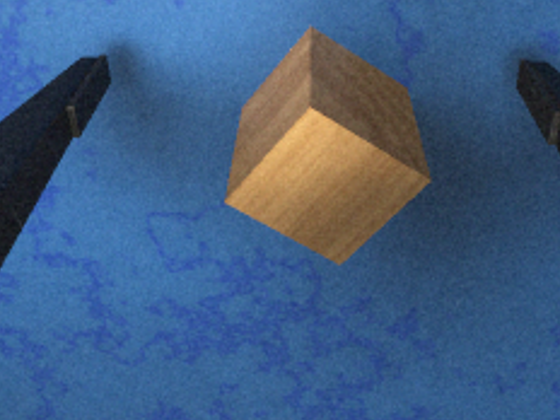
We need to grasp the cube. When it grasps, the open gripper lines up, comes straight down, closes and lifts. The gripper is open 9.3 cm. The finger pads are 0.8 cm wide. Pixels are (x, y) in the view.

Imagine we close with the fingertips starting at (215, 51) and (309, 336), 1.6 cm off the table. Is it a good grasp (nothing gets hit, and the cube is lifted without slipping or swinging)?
No.
